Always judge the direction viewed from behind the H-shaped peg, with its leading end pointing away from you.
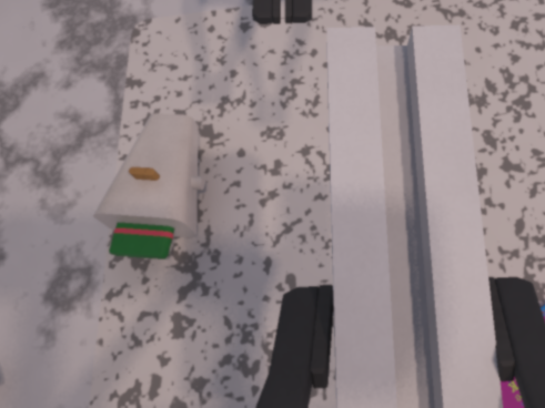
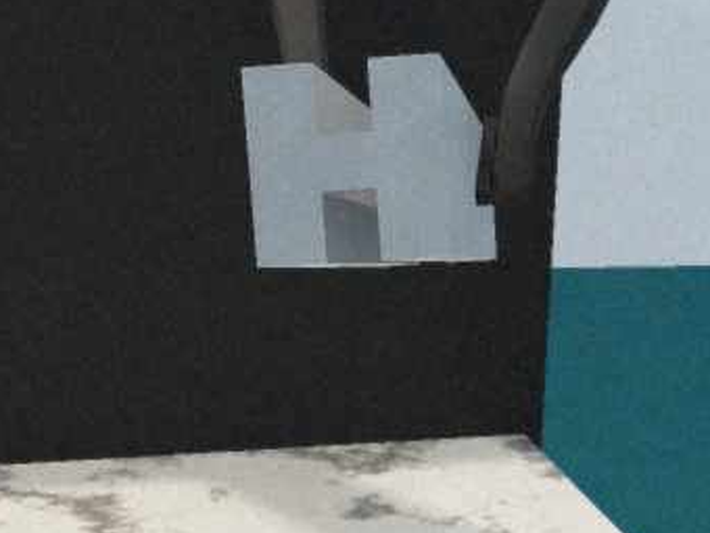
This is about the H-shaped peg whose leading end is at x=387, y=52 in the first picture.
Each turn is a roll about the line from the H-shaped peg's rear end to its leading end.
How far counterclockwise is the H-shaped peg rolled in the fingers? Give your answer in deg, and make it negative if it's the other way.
-7
